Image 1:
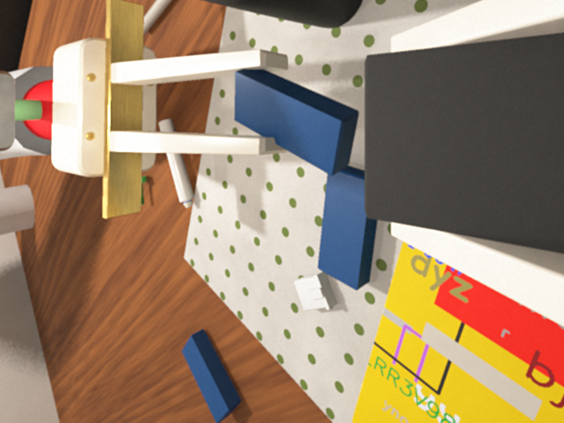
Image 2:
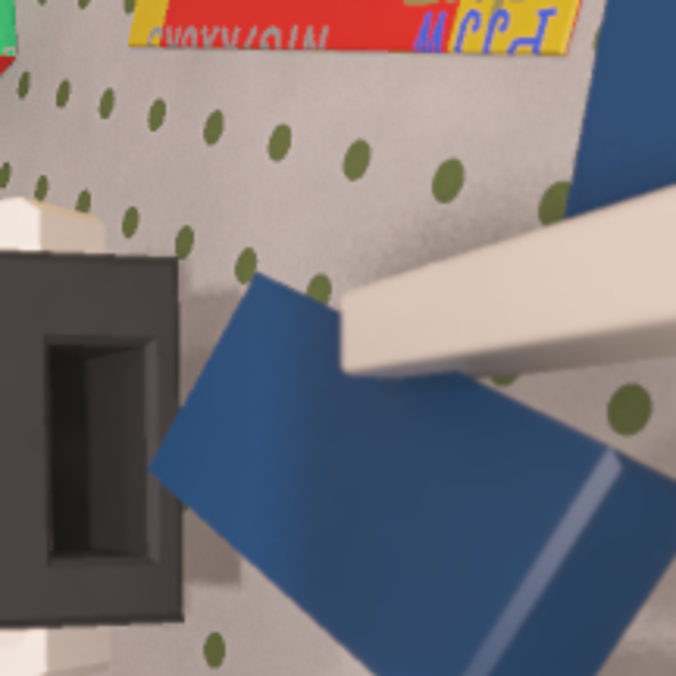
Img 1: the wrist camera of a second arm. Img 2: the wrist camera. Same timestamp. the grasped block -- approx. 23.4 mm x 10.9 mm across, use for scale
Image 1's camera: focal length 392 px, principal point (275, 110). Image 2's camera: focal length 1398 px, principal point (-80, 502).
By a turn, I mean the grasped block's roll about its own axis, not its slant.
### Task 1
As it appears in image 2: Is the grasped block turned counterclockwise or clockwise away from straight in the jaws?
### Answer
clockwise
